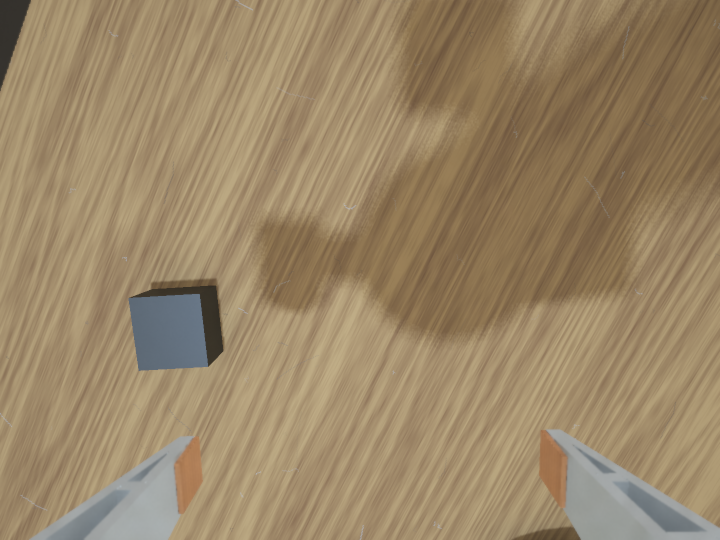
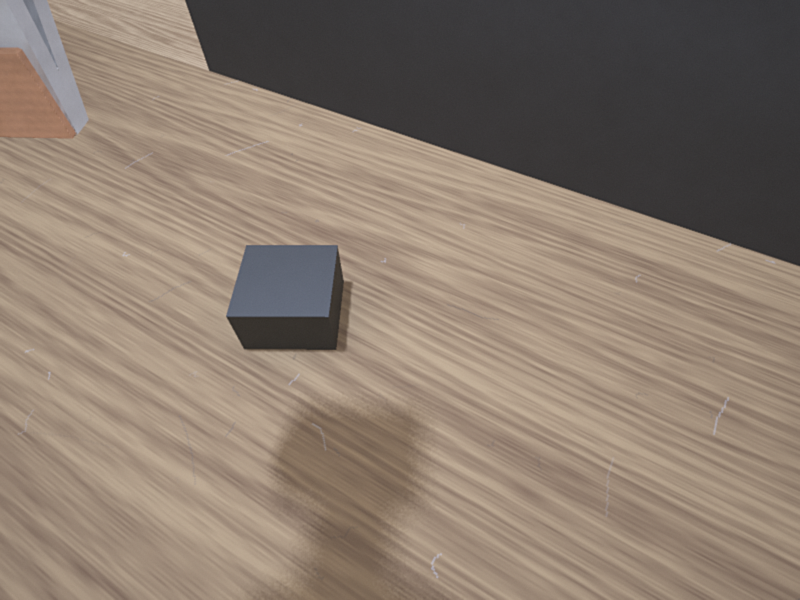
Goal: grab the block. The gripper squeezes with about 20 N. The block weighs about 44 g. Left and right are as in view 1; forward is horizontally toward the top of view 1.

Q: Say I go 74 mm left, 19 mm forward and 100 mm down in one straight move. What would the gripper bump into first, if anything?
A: Nothing
